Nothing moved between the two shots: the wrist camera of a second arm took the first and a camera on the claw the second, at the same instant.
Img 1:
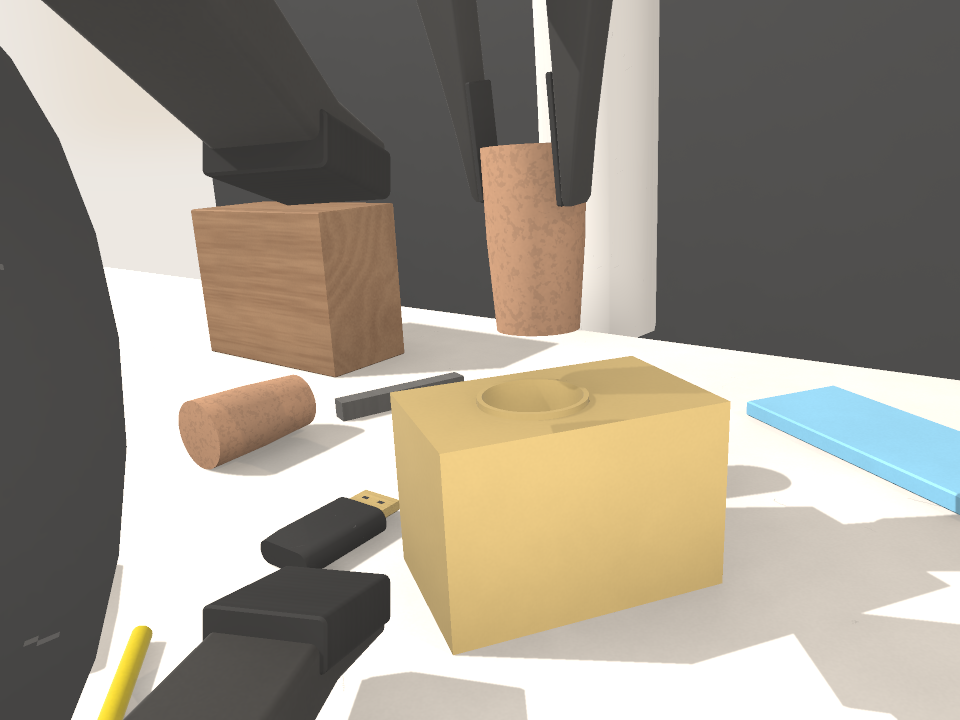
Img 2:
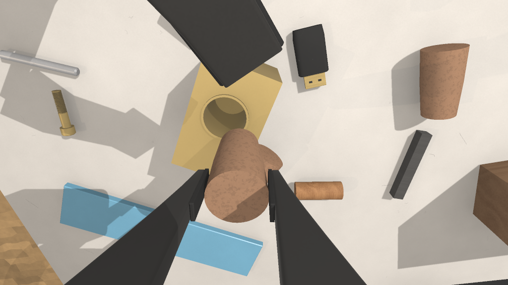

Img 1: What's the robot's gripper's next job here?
Swing the held plug's rear end 3 degrees toward the viewer, pivoting on its tip. Move the held plug 1.9 mm to the left and 13.9 mm toward the viewer. Then slide it straight in.
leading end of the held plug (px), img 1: (538, 328)
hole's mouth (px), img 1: (532, 394)
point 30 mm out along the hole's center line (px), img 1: (528, 268)
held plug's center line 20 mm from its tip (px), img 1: (536, 247)
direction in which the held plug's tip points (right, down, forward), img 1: [0.04, 0.98, 0.22]
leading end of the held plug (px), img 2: (239, 146)
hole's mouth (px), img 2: (224, 118)
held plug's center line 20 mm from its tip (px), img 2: (238, 165)
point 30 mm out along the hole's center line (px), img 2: (217, 140)
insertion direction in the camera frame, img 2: [0.02, -0.41, 0.91]
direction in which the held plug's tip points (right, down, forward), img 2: [-0.03, -0.45, 0.89]
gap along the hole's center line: 12.7 mm
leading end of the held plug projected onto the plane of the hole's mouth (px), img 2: (240, 136)
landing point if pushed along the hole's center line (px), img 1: (539, 376)

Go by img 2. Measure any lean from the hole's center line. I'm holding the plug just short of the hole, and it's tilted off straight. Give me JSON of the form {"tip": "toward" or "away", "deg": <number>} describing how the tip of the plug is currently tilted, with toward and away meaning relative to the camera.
{"tip": "toward", "deg": 2}

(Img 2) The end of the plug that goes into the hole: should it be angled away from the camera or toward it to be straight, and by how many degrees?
Away from the camera, 2°

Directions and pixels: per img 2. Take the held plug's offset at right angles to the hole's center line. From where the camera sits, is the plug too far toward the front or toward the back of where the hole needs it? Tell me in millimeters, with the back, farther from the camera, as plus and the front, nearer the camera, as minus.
+8.6 mm

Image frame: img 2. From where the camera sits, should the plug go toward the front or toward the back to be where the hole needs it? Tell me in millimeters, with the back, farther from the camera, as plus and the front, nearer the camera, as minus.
-8.6 mm
